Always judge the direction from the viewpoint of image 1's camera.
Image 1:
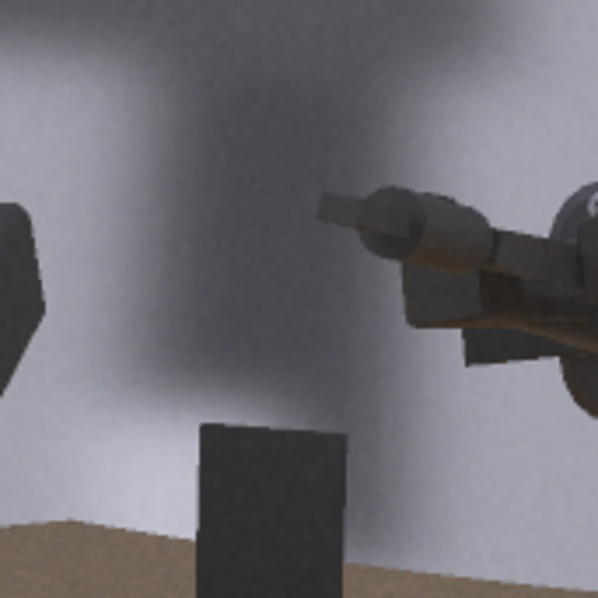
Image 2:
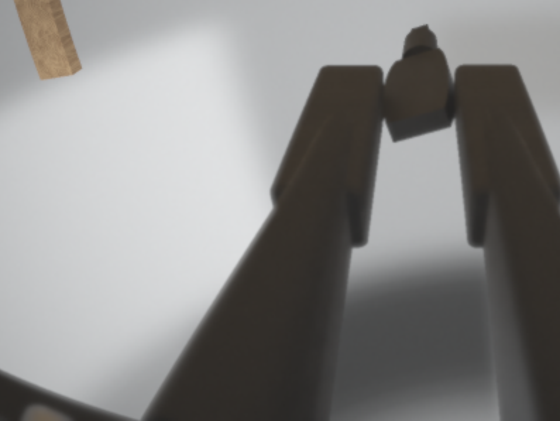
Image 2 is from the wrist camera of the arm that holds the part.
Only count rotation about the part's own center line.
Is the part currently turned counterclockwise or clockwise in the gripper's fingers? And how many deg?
17.7 degrees clockwise
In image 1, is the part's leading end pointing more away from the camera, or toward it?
toward
